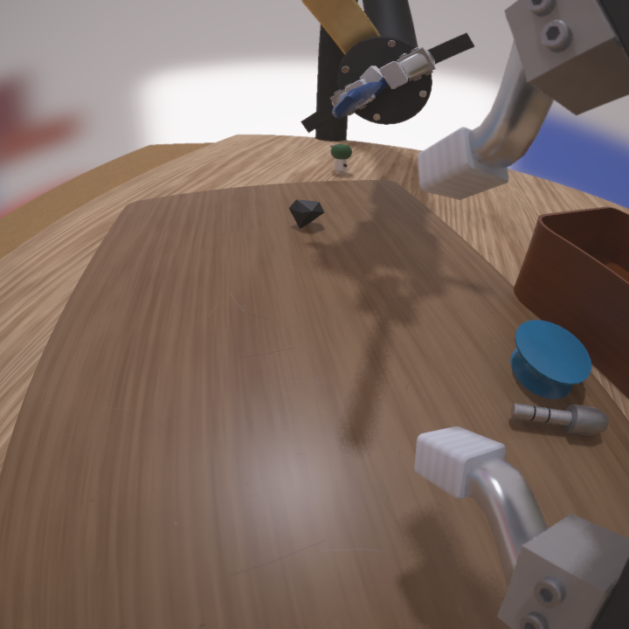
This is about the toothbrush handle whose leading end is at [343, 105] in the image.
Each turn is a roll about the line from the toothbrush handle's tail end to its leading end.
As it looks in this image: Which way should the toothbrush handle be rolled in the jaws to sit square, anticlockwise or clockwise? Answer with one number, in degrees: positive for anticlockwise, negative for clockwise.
-16.1
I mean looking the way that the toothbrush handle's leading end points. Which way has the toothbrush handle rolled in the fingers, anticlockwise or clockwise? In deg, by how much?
16.1° clockwise
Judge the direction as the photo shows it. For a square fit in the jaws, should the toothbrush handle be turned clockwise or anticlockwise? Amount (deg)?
16.1° clockwise
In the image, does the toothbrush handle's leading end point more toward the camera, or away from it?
Toward
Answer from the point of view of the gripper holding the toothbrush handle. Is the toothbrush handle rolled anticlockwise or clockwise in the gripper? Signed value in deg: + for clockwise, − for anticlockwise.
16.1
